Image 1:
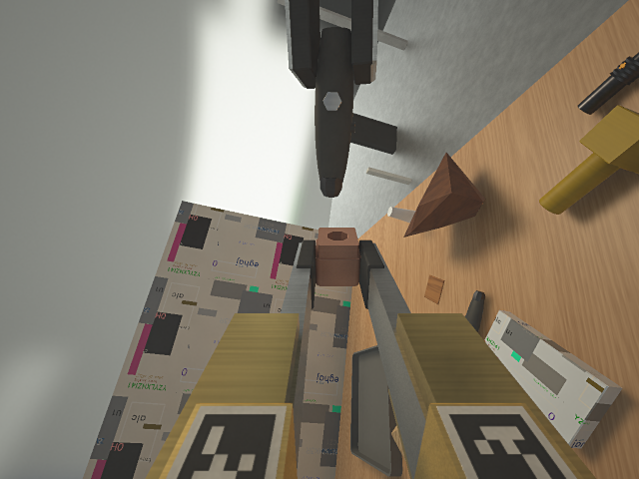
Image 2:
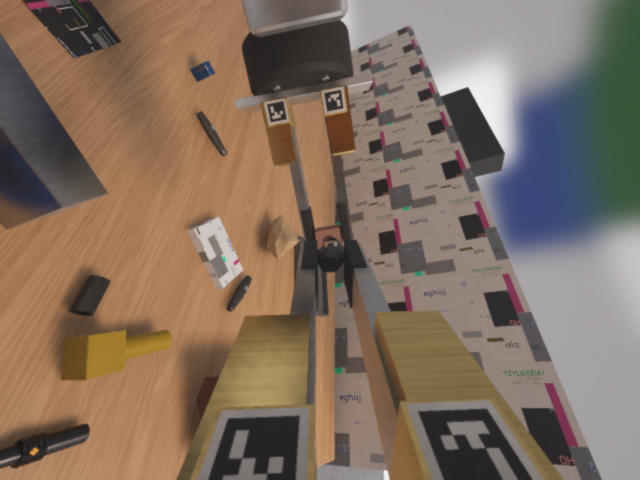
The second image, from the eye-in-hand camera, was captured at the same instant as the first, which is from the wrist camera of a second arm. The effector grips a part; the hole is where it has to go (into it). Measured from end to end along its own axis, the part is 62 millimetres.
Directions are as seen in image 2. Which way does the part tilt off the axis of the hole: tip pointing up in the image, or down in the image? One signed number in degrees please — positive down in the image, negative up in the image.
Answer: -2
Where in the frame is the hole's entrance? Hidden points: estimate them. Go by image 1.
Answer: (337,235)
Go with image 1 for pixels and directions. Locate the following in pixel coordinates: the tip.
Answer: (331,195)
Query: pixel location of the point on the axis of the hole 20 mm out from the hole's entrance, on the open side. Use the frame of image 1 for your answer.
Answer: (338,198)
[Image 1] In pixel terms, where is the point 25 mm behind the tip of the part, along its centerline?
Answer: (332,138)
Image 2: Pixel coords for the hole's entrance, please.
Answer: (329,241)
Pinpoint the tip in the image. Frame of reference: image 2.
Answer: (333,244)
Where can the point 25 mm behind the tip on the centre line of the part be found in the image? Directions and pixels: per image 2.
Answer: (332,250)
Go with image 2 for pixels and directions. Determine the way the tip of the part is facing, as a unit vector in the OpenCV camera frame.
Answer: [0.05, -0.17, 0.98]
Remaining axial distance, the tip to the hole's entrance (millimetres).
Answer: 22.0 mm
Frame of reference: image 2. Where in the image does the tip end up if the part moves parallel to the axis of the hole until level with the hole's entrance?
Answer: (333,240)
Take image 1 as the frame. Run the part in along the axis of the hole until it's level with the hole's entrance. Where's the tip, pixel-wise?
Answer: (330,236)
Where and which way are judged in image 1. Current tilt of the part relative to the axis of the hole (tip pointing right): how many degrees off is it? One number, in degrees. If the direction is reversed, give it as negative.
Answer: -1
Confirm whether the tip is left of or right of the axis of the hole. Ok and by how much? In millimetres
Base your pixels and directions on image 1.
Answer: 3.7 mm left
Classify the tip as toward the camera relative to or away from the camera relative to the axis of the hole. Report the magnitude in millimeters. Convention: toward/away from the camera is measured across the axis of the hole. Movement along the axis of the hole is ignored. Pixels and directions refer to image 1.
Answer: 0.7 mm toward
